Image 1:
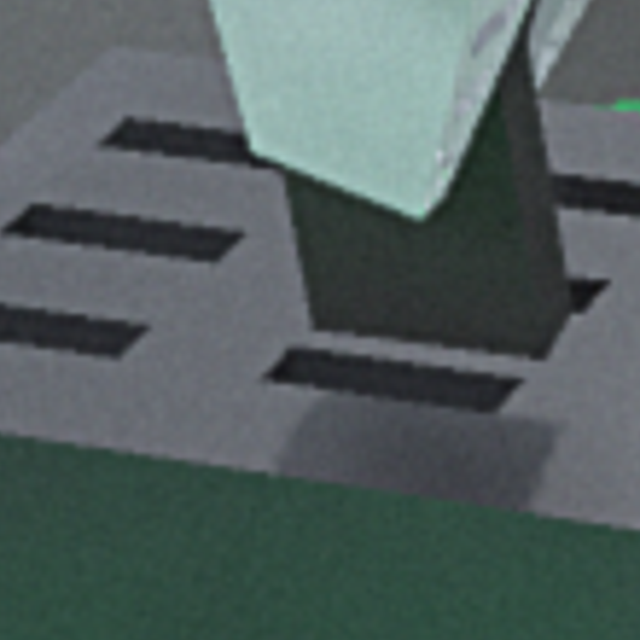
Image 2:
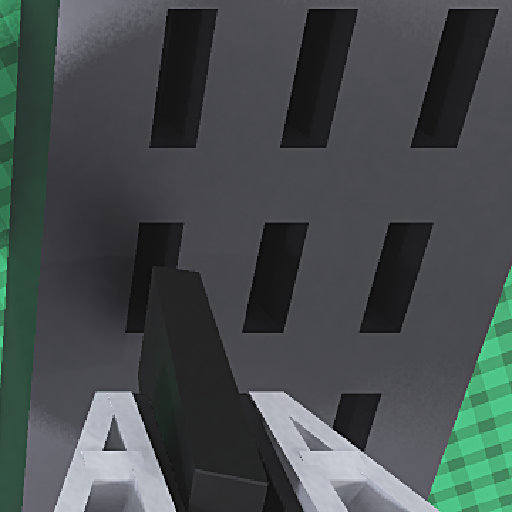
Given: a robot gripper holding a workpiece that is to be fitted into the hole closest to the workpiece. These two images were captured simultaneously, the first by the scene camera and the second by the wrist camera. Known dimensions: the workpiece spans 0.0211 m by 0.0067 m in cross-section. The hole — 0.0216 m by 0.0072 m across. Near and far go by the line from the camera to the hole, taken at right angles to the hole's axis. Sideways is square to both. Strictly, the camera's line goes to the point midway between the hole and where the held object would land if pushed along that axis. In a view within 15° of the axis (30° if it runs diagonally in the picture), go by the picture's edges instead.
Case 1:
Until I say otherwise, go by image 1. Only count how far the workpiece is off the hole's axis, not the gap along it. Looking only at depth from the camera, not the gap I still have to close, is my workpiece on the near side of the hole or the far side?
It's on the near side.
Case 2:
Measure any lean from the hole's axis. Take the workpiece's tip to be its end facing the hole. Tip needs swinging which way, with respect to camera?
Toward the camera.
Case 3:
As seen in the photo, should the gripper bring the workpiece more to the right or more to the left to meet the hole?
It should bring it more to the left.
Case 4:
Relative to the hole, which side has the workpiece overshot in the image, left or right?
Right
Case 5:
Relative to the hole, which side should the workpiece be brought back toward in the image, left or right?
Left
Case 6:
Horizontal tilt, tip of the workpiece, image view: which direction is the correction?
Left
